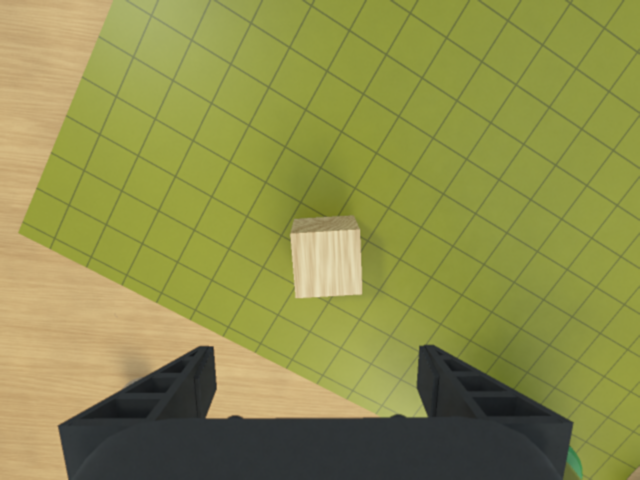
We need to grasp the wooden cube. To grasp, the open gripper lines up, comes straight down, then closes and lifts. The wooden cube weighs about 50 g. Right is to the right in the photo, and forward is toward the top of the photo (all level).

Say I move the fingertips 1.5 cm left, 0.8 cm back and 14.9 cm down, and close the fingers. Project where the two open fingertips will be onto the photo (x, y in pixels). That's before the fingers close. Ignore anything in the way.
[245, 259] and [344, 258]

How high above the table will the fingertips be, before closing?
1.9 cm

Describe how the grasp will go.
A finger hits the wooden cube on the way in.
